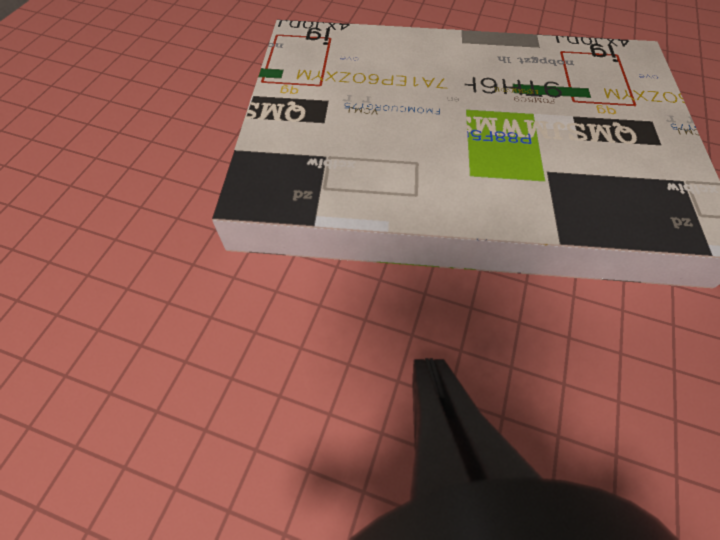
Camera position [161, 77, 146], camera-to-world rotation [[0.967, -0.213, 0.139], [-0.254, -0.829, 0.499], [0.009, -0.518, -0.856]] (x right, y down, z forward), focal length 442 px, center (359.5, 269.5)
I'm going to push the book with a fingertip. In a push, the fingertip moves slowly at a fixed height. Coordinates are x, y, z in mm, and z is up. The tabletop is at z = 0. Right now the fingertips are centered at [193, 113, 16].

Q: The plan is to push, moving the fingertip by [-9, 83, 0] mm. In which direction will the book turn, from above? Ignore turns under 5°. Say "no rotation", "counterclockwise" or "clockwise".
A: clockwise
